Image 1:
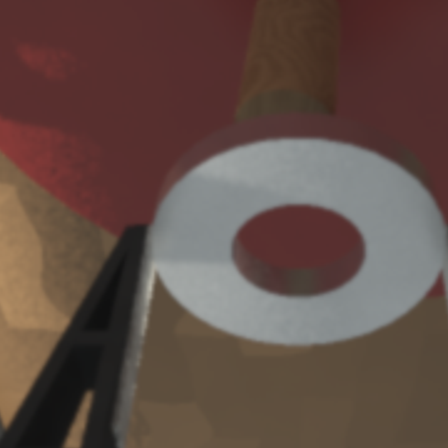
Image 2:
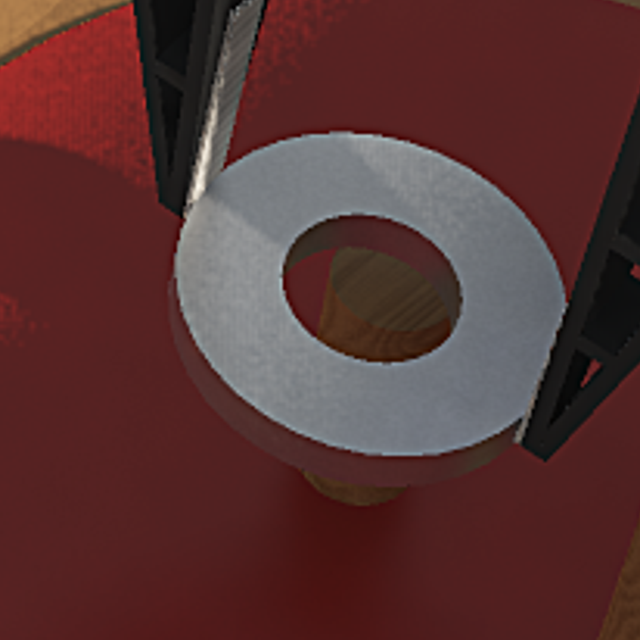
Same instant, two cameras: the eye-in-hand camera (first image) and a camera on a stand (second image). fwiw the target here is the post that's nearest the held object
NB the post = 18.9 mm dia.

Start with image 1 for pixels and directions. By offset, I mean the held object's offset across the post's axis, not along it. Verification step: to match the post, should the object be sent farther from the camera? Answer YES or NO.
NO
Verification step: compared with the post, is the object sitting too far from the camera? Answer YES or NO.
YES
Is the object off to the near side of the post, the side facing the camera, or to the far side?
far
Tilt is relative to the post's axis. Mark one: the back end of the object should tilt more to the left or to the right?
left
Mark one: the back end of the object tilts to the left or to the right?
right
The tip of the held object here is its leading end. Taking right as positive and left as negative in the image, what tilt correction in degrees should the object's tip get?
3°
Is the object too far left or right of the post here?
right
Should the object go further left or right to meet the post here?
left
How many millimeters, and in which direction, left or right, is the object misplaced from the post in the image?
4.4 mm, right
